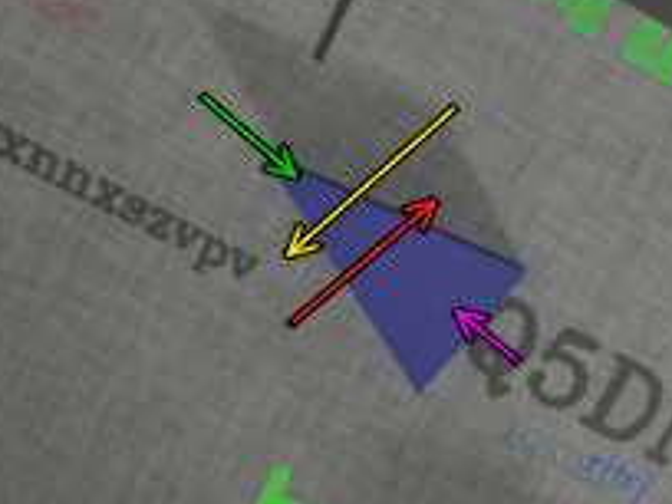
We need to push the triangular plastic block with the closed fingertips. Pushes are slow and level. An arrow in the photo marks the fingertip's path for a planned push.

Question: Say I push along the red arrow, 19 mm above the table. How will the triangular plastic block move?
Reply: It slides, and turns clockwise by about 60° (seen from above).
